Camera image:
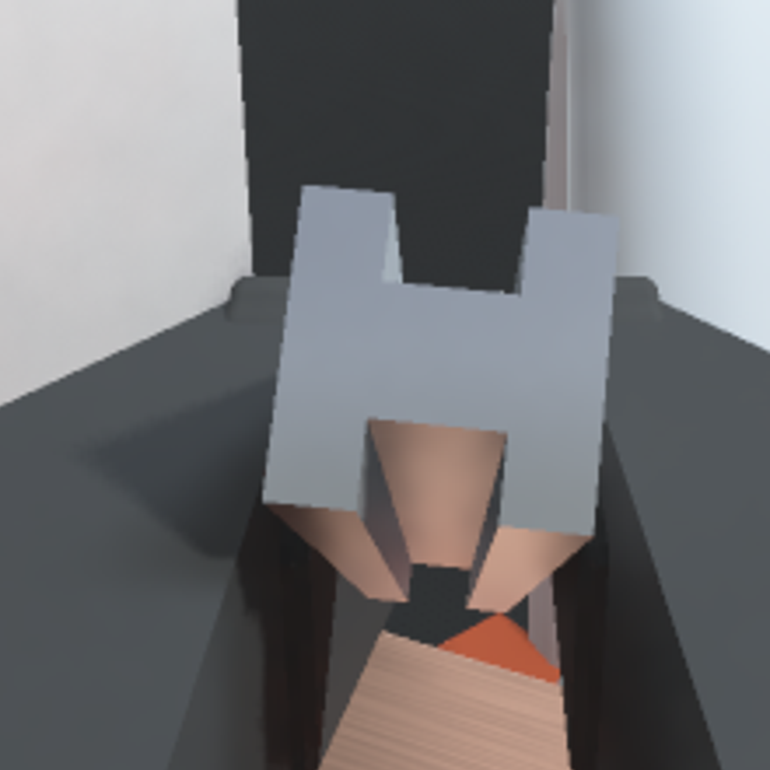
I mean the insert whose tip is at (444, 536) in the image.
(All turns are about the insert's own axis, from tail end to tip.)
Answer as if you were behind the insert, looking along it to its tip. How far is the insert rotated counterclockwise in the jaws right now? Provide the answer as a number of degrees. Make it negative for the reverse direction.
-6
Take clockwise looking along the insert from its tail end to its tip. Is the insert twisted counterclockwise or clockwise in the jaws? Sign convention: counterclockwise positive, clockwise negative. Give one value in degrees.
-6
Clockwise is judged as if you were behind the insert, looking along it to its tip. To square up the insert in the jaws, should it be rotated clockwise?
No
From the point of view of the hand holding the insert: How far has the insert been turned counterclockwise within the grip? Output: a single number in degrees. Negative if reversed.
-6
